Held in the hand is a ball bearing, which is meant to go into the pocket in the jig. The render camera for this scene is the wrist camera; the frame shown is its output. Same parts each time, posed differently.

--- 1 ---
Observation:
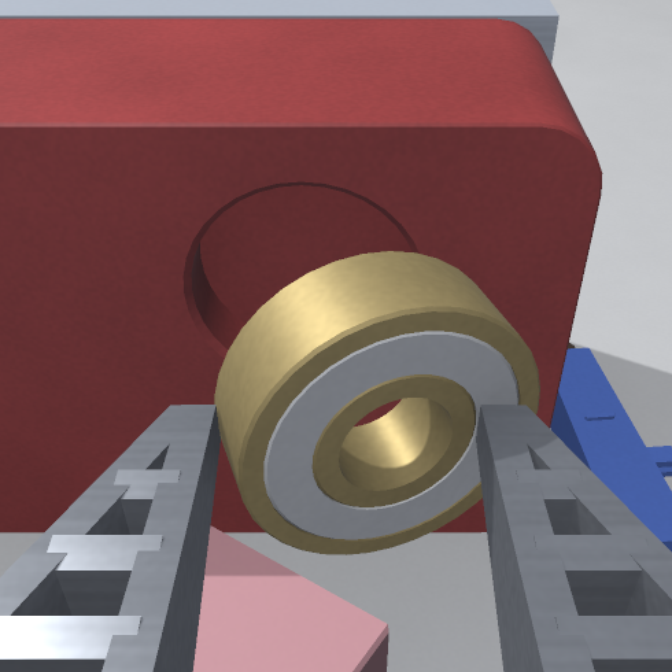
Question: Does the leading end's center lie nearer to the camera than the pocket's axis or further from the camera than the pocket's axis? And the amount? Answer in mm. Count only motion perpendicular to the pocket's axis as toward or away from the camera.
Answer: 9 mm nearer
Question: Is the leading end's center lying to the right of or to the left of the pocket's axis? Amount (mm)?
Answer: 6 mm right
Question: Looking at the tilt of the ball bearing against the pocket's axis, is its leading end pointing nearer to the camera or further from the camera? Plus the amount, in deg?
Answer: 1 degree further

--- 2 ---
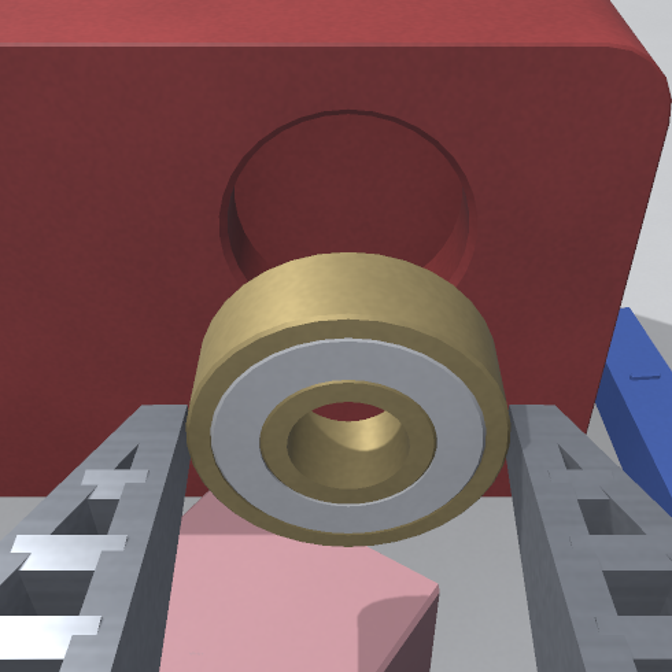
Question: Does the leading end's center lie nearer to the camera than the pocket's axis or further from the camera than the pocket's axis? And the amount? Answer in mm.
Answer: 0 mm
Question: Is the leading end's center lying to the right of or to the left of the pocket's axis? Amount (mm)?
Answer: 0 mm
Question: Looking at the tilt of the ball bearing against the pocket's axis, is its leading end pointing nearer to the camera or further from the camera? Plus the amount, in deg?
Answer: 0 degrees

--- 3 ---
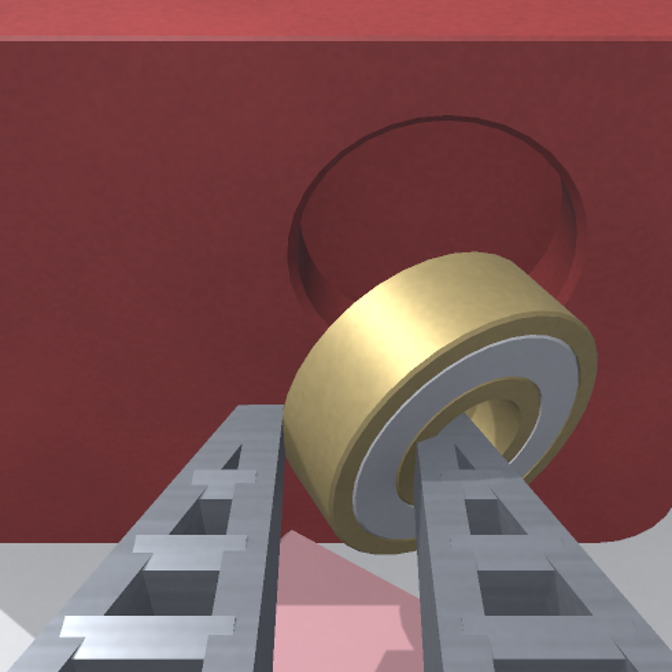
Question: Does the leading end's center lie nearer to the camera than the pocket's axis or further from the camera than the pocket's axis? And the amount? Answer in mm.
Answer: 4 mm further
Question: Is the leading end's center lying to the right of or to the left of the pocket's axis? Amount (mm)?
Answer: 3 mm left
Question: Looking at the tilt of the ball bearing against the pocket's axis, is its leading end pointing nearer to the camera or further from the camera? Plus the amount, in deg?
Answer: 9 degrees nearer

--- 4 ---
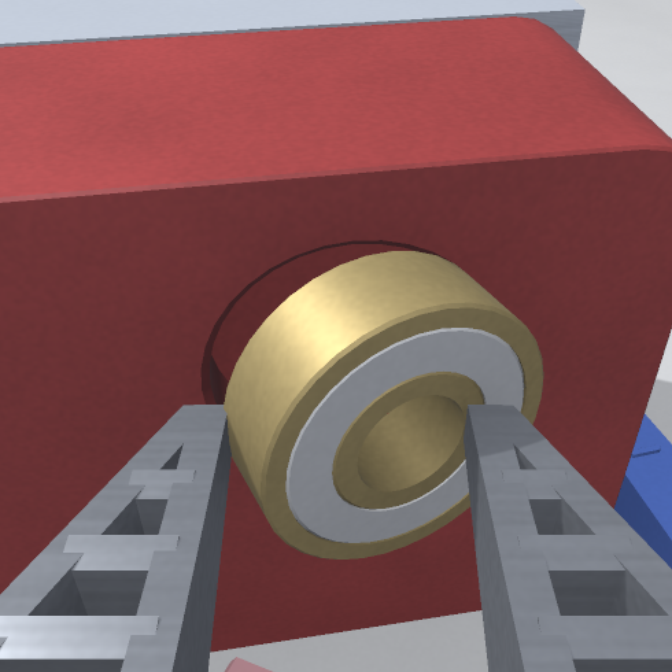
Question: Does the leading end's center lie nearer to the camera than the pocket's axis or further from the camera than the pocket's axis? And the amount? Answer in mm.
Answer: 3 mm nearer
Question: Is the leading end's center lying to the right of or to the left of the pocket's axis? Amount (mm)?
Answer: 1 mm right

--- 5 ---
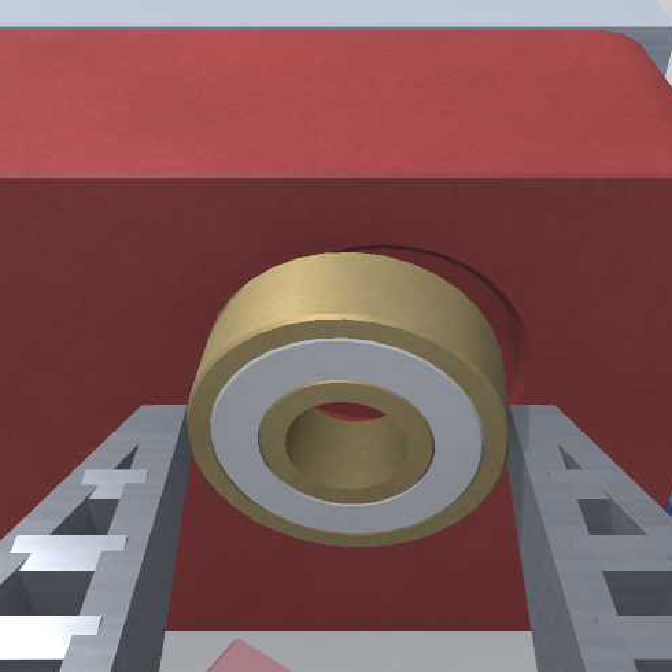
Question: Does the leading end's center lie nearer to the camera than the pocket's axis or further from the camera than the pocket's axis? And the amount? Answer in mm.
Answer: 3 mm nearer
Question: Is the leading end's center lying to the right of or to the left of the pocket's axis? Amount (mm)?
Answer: 3 mm left
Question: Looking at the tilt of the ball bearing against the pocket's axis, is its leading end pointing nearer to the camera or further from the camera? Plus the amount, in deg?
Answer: 0 degrees

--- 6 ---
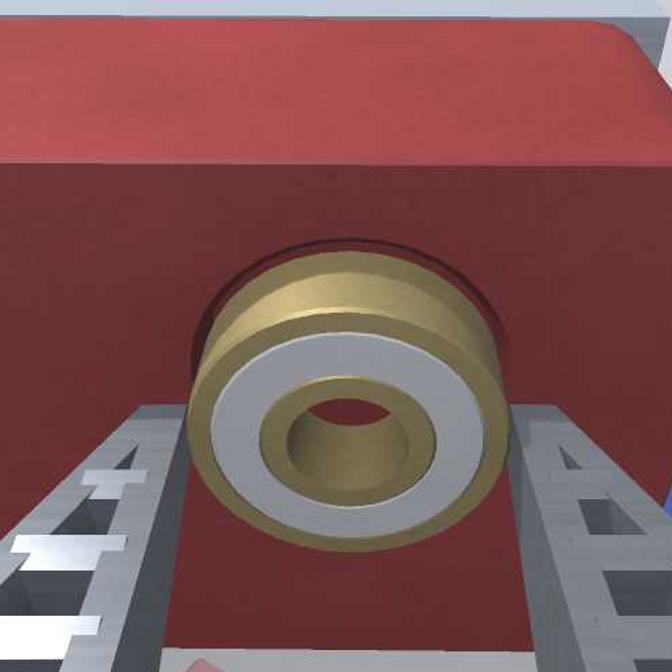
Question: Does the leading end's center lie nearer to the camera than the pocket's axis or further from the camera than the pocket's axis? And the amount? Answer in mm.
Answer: 0 mm
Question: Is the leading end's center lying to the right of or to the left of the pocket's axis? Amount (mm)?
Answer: 0 mm
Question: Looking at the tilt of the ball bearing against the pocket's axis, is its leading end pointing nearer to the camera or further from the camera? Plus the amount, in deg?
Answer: 2 degrees further

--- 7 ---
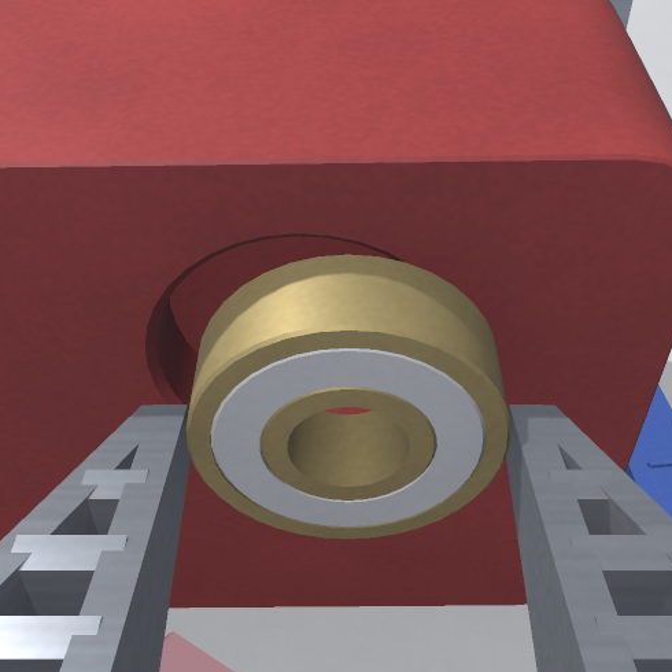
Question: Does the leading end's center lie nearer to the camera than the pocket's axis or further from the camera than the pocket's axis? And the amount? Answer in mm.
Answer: 0 mm
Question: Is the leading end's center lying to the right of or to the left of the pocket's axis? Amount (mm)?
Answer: 4 mm right
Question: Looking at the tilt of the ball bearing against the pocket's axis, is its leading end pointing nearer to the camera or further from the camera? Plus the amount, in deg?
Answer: 1 degree further

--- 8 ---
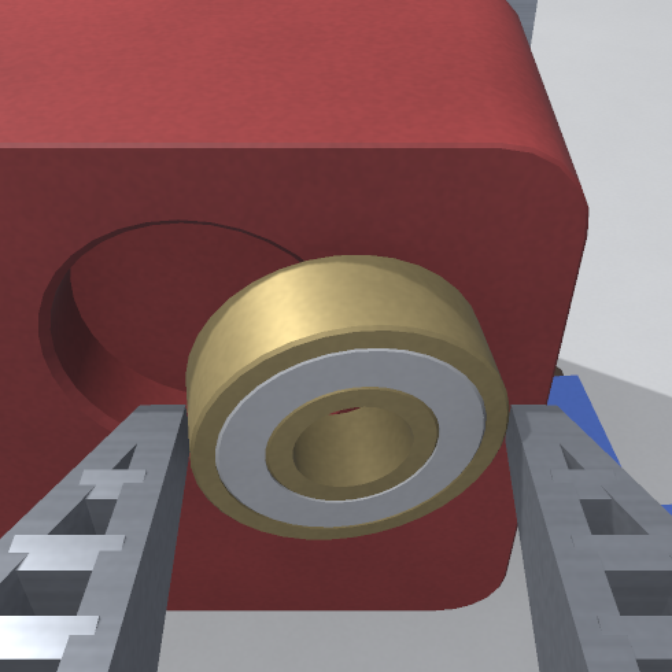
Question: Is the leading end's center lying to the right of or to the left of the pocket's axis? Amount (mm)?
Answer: 13 mm right
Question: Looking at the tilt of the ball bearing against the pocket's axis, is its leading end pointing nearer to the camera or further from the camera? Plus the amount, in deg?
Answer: 1 degree nearer
